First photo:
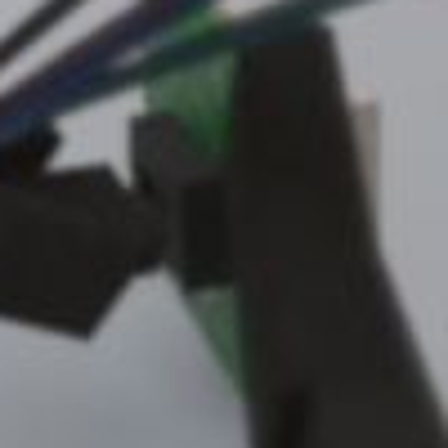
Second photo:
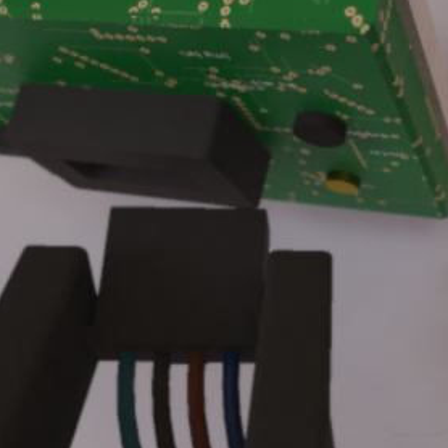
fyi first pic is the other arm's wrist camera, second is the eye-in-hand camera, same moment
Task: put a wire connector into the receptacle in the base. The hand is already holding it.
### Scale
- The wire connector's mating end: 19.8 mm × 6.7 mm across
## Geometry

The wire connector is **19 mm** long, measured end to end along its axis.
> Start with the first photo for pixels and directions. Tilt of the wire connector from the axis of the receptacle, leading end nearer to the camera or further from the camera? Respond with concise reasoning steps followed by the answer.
If it were straight, the wire connector would be seen about 78° from end-on
It's seen about 63° from end-on
Its tail end leans 78 - 63 = 15° nearer to the camera, so its leading end points further from the camera
So: further

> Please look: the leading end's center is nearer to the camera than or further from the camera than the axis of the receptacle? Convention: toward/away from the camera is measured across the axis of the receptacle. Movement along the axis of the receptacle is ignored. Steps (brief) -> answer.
The first photo: leading end at [134, 216], receptacle at [153, 200]
The second photo: leading end at [192, 218], receptacle at [133, 175]
Let g be the gap along the axis, d the offset away from the first photo's camera, and s the offset downward in the first photo
s ≈ 2.0 mm
In the first photo it looks 3.2 mm out along the axis: 0.97 g + 0.22 d = 3.2
In the second photo it looks 8.6 mm across the axis (right is positive): -0.52 d + 0.86 s = 8.6
Solving: g = 6.3 mm, d = -13.2 mm
So: nearer

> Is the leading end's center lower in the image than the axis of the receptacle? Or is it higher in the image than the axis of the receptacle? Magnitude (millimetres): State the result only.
2.0 mm lower

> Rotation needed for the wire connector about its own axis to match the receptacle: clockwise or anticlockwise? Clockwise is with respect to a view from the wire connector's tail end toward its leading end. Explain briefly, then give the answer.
Across its leading end, its midline runs from [130, 233] to [138, 198]
Matched to the receptacle, that would run from [133, 236] to [135, 195]
So it's rolled about 15° clockwise
So: anticlockwise
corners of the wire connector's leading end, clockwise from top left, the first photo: [110, 161], [168, 238], [159, 274], [103, 196]
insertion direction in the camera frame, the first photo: [0.97, -0.13, 0.19]
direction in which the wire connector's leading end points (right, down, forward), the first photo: [0.90, -0.07, 0.43]
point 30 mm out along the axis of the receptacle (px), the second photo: [74, 383]
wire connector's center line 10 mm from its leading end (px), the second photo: [185, 288]
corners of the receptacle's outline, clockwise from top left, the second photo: [60, 159], [186, 172], [207, 191], [86, 178]
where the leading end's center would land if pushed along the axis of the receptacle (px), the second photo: [204, 173]
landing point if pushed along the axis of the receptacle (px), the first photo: [174, 209]

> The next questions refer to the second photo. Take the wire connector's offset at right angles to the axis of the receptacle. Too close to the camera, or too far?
Too close.

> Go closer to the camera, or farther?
Farther.
